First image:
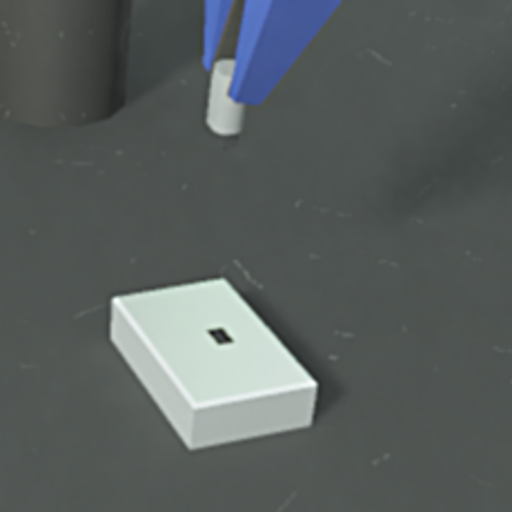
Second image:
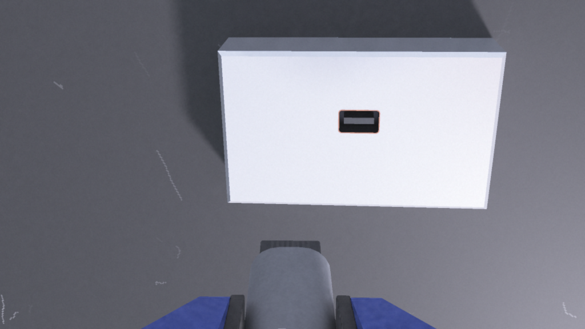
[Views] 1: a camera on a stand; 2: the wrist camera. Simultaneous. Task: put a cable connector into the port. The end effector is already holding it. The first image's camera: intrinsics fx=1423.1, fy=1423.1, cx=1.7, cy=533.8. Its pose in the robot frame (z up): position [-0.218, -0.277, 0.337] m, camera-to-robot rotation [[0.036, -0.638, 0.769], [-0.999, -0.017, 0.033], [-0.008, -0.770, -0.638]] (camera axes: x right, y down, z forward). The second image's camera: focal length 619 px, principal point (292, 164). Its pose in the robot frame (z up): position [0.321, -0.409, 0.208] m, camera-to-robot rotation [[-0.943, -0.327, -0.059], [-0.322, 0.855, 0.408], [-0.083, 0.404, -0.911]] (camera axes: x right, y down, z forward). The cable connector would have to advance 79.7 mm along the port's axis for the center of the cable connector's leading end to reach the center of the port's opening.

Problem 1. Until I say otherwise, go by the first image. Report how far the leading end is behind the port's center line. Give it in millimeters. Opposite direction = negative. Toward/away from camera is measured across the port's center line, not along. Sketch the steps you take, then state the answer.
The first image: leading end at (223, 140), port at (220, 336)
The second image: leading end at (290, 254), port at (358, 121)
Let g be the gap along the axis, d the offset away from the first image's camera, and s the offset to the right in the first image
s ≈ -6.8 mm
In the first image it looks 75.0 mm out along the axis: 0.85 g + 0.52 d = 75.0
In the second image it looks -15.0 mm across the axis (right is positive): -0.86 d + 0.52 s = -15.0
Solving: g = 80.1 mm, d = 13.3 mm
Answer: 13.3
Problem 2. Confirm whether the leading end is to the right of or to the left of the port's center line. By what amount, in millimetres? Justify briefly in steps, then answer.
Leading end at (223, 140), port at (220, 336)
Gap along the axis ≈ 79.7 mm
Pushed straight in, it lands at (206, 318)
Its miss has a component of 16.3 px to the left
Scale that way ≈ 2.4 px/mm
Offset = 16.3 / 2.4 = 6.8 mm
Answer: Left, 6.8 mm
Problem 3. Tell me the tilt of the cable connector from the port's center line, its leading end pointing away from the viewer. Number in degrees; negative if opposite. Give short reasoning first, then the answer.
Leading end at (223, 140)
20 mm back along its center line: (229, 93)
If it were straight, that would be at (228, 91)
The difference has a component of 1.7 px toward the viewer
At about 1.05 px/mm, that's 1.7 / 1.05 = 1.6 mm
Its tail end leans asin(1.6 / 20) = 5° that way, so its leading end points away from the viewer
Answer: 5
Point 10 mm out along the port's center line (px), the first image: (222, 315)
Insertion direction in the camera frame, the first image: [0.01, 0.77, 0.64]
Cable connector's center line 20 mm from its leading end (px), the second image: (290, 317)
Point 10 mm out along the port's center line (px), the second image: (359, 132)
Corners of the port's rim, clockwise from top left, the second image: (339, 110), (379, 110), (378, 132), (338, 132)
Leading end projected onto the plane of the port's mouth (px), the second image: (311, 120)
